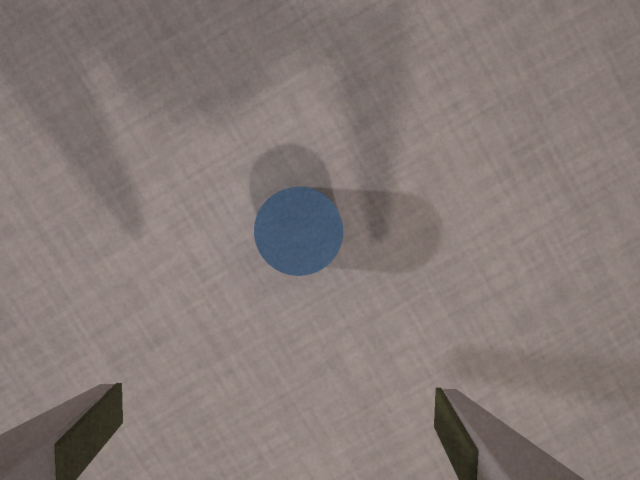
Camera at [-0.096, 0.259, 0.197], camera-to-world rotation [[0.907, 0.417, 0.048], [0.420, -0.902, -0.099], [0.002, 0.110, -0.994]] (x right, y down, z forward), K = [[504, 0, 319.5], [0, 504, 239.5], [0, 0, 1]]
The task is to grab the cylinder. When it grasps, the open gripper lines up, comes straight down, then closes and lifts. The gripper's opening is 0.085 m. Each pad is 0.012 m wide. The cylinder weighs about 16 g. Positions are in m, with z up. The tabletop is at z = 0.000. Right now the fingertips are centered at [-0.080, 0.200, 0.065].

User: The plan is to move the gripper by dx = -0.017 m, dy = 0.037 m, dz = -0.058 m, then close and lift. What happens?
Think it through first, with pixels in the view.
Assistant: Open fingertips: [179, 232] and [403, 236]
Their height above the table: 0.007 m
Way in: clear.
The fingers overlap it by 0.016 m from their tips.
Width at the pads: 0.030 m
Once gripped, the pads press on it head-on.
Weight: about 16 g
Center of mass: [299, 228], 0.003 m horizontally from the middle of where it's gripped
The pads can hold that.
Answer: It's held firmly, and lifts cleanly.

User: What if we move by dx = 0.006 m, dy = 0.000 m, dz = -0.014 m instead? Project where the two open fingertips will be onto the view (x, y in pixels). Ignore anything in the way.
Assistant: [159, 389] and [441, 394]

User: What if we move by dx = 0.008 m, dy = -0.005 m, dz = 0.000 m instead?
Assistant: [141, 429] and [451, 434]
